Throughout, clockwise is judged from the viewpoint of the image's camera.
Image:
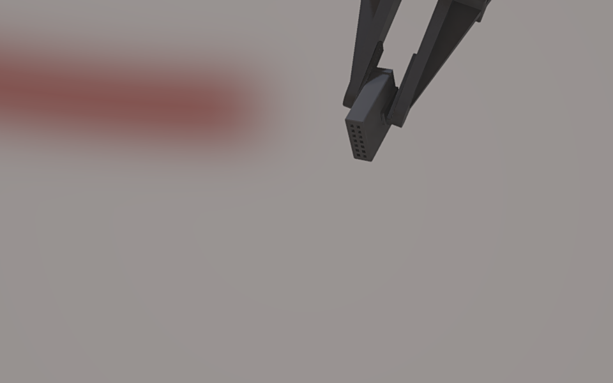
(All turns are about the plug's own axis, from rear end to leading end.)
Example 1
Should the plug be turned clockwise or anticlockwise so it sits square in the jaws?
clockwise
